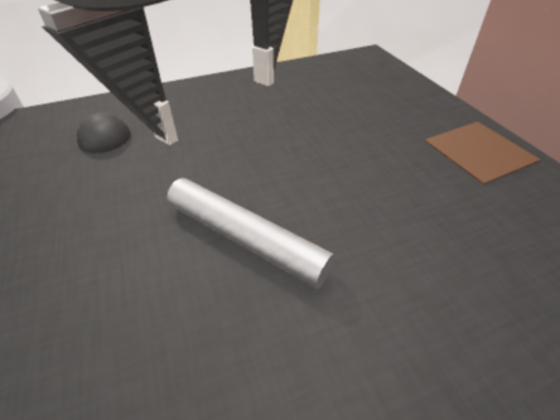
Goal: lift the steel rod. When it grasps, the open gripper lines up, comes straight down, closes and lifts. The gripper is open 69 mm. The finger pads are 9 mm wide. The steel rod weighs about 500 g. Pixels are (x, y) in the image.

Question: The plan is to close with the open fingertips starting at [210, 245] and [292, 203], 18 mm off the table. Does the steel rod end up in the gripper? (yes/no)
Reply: no
